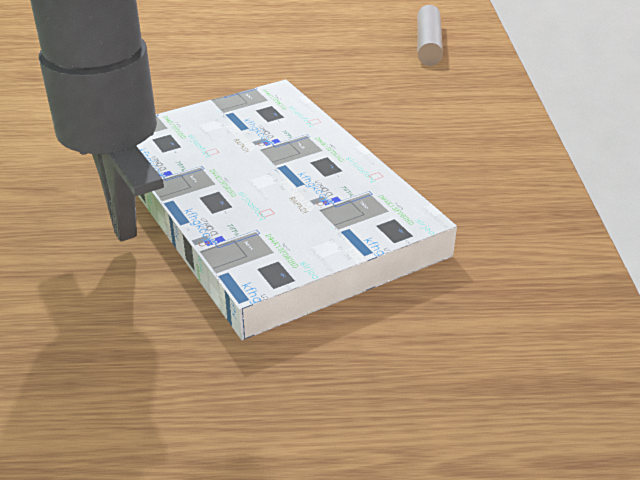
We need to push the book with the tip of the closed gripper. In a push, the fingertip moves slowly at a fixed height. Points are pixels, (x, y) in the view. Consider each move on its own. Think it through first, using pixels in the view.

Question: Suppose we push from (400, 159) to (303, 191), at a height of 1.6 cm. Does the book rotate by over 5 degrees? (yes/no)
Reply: Center of mass: (267, 188)
Looking along the push, its line passes 2.1 cm left of the center of mass.
Pushing on the left turns it clockwise.
Answer: yes

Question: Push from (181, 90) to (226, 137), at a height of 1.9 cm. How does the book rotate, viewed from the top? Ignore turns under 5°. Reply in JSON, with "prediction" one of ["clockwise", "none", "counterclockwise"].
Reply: Center of mass: (267, 188)
The line of the push goes through the center of mass.
That leaves almost no lever to turn it.
Answer: {"prediction": "none"}

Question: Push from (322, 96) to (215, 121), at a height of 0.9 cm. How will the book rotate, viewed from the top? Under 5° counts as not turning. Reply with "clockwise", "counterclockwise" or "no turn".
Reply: Center of mass: (267, 188)
Looking along the push, its line passes 10.2 cm right of the center of mass.
Pushing on the right turns it counterclockwise.
Answer: counterclockwise
